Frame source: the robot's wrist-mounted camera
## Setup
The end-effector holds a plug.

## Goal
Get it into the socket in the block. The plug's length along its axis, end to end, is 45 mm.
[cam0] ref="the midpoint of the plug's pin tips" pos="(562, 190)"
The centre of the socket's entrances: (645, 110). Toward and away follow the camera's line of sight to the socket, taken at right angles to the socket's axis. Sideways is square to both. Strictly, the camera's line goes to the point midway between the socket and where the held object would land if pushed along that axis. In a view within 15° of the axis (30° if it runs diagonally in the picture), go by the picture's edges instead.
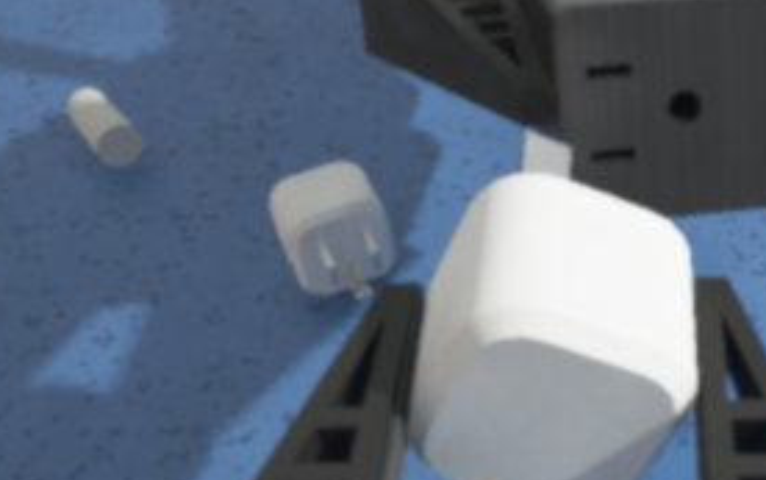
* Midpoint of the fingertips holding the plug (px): (557, 297)
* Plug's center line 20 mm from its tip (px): (557, 285)
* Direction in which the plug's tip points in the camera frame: [-0.01, -0.65, 0.76]
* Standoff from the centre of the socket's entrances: 16.5 mm
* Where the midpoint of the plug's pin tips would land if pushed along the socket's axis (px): (548, 154)
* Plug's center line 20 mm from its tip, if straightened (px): (582, 241)

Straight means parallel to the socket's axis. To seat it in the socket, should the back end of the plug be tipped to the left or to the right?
right

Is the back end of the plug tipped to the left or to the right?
left

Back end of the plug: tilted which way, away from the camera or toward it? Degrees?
Away from the camera, 12°

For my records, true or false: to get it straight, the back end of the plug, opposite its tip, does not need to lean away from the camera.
True

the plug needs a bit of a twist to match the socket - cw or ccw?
ccw
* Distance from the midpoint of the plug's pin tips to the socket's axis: 15.6 mm
